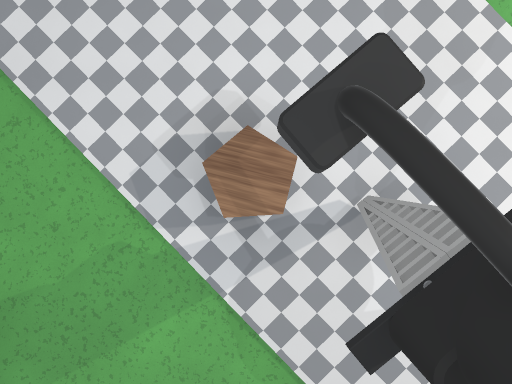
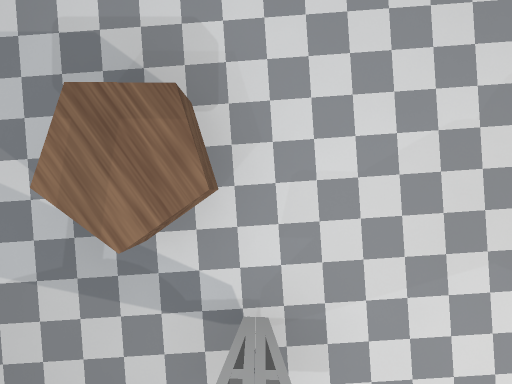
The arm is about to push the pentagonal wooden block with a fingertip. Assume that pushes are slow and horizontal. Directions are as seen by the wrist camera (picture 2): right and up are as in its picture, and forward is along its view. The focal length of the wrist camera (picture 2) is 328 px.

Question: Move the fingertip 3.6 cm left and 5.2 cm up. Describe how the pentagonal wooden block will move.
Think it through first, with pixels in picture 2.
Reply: The push goes from (255, 330) to (162, 198).
In picture 2, it goes mostly up.
The center of mass is at (134, 162). Projected to the push's height, it's at (138, 163).
The push's line passes through the center of mass.
Pushing up, through the center of mass, slides it with almost no turn.
Answer: It slides along with almost no turn.

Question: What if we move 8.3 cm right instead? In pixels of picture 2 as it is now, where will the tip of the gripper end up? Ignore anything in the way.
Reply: (468, 330)

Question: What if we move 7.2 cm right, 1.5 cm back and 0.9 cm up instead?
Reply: (464, 322)

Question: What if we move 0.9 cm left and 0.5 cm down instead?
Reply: (231, 343)

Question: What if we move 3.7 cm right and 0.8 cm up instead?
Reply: (351, 310)
